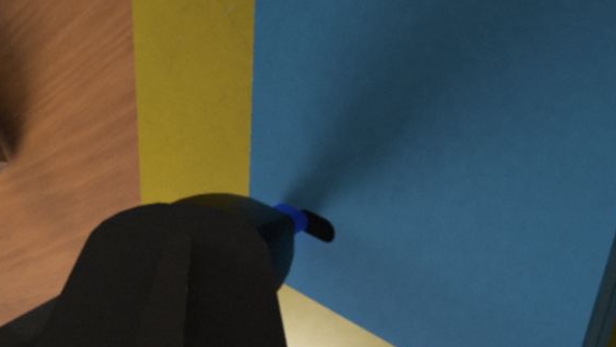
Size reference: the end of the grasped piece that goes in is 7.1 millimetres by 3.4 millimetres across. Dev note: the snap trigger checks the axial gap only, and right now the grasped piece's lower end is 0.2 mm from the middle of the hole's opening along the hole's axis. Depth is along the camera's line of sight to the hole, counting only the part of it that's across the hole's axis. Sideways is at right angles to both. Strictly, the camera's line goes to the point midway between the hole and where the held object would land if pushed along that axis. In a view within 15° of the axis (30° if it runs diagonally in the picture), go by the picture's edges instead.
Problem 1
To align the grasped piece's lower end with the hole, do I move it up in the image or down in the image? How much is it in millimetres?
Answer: down, 3.2 mm

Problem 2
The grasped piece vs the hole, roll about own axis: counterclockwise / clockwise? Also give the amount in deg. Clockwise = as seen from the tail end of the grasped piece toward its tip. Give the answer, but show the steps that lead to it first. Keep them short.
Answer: Across its tip, its midline runs from x=292, y=224 to x=292, y=207
Matched to the hole, that would run from x=291, y=224 to x=292, y=207
So it's rolled about 2° counterclockwise
Answer: counterclockwise, 2°

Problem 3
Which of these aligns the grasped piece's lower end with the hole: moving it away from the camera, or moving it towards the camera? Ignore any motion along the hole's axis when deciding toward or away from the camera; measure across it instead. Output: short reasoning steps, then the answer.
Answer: Tip at x=292, y=216, hole at x=315, y=225
Gap along the axis ≈ 0.2 mm
Pushed straight in, it lands at x=292, y=215
Its miss has a component of 15.4 px away from the camera
Scale that way ≈ 4.12 px/mm
Offset = 15.4 / 4.12 = 3.7 mm
Answer: towards

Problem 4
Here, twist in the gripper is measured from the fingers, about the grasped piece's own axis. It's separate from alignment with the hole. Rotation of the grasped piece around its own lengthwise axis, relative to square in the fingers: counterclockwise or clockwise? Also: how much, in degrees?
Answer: counterclockwise, 8°

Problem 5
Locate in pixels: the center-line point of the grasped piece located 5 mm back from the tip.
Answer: x=271, y=226

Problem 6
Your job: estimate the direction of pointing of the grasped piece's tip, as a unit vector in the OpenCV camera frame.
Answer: [0.70, -0.31, 0.64]
